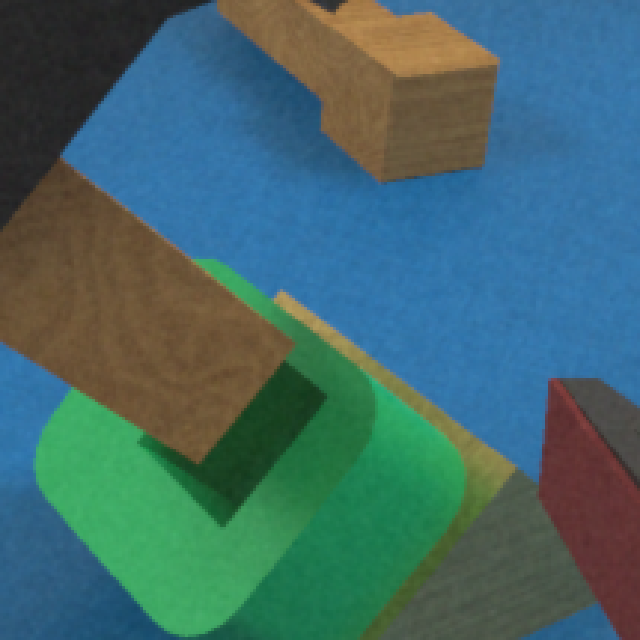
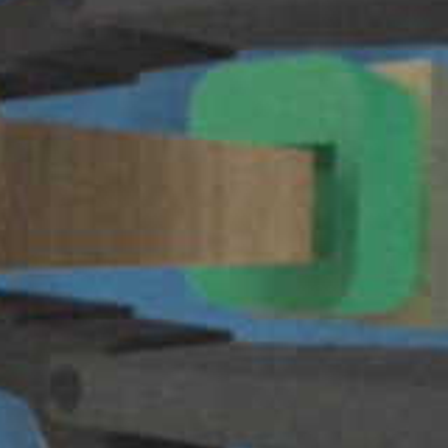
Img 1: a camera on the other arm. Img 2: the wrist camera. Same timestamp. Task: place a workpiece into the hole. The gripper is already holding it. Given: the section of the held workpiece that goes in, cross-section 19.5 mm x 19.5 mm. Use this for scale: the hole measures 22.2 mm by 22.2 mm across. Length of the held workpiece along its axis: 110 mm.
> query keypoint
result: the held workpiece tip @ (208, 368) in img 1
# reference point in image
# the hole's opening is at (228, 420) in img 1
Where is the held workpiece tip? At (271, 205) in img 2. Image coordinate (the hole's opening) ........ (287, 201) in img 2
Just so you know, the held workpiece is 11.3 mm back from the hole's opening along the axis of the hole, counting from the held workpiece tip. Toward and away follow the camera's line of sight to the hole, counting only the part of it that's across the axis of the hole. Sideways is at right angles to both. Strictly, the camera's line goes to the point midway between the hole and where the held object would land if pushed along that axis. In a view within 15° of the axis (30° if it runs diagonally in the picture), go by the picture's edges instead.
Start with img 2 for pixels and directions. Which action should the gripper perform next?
Swing the workpiece's back end 3° toward the top of the picture, pivoting on its tip. Shift the workpiece 1.2 mm toward the top of the picture and 4.4 mm to the far side. Then push it straight in.

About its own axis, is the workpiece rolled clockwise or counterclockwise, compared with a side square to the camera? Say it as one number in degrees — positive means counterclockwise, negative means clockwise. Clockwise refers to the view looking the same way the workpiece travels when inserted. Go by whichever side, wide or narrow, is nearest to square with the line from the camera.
1
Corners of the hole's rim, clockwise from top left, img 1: (233, 318), (329, 396), (223, 529), (136, 442)
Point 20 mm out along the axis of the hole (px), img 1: (141, 361)
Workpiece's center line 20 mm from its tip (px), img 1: (119, 306)
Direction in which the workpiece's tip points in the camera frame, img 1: [0.58, 0.40, 0.71]
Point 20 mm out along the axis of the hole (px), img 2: (224, 192)
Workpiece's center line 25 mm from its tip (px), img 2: (184, 202)
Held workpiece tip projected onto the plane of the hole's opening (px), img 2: (304, 209)
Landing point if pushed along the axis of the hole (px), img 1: (255, 401)
